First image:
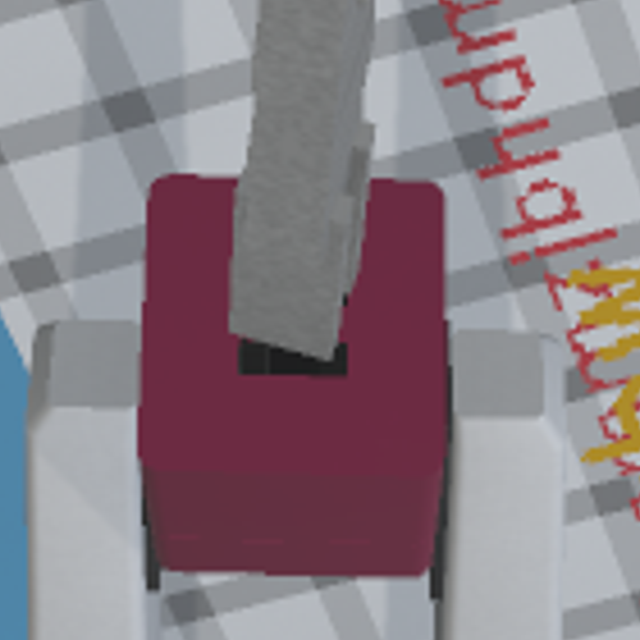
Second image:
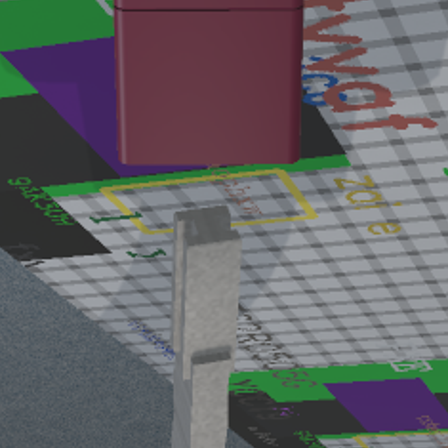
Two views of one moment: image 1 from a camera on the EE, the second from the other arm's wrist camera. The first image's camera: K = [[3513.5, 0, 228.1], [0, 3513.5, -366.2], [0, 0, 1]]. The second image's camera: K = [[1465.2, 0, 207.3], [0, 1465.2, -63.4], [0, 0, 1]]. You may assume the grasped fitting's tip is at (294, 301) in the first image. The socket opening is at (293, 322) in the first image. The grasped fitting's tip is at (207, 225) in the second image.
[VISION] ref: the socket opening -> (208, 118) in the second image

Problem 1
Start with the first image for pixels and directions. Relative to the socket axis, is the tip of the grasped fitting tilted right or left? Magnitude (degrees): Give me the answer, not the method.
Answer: left, 2 deg

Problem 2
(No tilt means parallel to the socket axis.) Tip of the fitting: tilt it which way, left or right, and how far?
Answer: 2° to the right

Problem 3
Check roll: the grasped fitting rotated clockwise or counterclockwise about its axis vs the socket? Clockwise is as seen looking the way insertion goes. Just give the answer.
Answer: clockwise

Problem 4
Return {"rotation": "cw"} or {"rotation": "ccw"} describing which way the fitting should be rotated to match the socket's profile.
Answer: {"rotation": "ccw"}

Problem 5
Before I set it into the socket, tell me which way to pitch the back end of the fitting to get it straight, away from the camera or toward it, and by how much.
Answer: Toward the camera by 6°

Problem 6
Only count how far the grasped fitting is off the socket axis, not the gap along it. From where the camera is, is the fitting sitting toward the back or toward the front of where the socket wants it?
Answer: front

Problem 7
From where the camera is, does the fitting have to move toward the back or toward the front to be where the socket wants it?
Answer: back
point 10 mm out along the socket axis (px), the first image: (292, 268)
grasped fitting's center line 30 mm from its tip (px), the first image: (315, 43)
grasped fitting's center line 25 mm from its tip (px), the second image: (199, 406)
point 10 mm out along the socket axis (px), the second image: (209, 205)
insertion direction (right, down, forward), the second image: [0.00, -0.92, -0.39]
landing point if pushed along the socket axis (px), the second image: (207, 129)
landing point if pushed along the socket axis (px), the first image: (295, 359)
